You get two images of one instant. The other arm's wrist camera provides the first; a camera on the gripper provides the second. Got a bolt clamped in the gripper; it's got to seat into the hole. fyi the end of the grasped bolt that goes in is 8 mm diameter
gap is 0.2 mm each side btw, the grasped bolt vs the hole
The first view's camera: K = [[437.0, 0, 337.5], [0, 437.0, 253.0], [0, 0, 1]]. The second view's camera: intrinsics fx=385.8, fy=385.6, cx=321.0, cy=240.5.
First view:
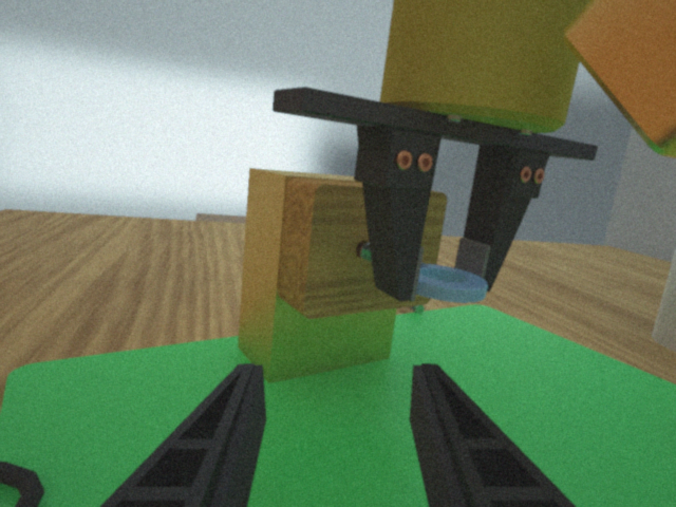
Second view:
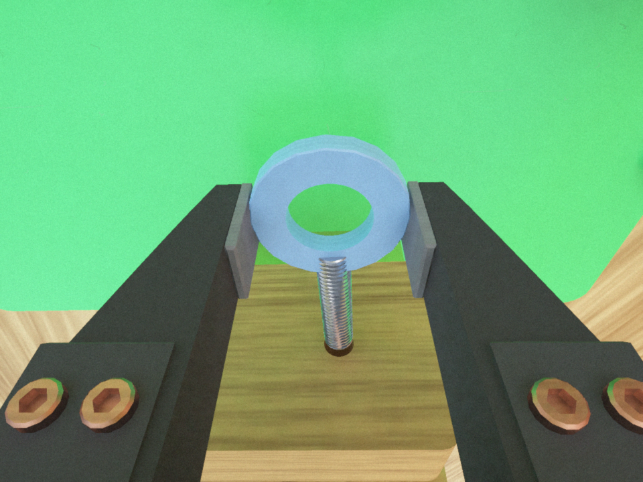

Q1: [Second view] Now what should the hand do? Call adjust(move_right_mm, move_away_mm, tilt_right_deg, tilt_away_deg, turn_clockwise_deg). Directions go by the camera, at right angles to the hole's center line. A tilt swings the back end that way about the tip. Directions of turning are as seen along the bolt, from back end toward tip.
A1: adjust(0.0, 0.0, 1, -1, 0)
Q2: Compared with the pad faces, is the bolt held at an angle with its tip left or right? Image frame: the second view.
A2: Right
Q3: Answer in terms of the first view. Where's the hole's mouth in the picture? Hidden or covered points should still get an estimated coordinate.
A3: x=363, y=249
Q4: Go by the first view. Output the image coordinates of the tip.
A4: x=366, y=250
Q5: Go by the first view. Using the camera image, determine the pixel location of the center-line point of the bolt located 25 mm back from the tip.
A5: x=405, y=266
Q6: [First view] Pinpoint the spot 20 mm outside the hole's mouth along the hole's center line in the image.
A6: x=391, y=260
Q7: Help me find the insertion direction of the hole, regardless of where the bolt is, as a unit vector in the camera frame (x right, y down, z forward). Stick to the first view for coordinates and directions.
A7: [-0.54, -0.24, 0.81]
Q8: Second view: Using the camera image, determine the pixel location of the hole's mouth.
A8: x=338, y=343
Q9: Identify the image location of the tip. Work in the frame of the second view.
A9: x=338, y=337
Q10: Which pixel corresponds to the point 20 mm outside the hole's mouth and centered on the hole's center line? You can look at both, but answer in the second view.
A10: x=337, y=300
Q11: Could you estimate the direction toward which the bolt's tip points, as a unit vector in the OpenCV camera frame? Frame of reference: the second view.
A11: [0.07, 0.72, 0.69]
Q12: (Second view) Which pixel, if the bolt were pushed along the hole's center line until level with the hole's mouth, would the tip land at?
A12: x=338, y=343
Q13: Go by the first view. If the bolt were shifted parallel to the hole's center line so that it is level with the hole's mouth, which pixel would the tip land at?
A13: x=363, y=249
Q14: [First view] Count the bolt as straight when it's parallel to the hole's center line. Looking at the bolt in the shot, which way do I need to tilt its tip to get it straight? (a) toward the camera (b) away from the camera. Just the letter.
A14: b
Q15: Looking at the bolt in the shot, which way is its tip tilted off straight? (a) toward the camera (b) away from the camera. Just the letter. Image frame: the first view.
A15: a
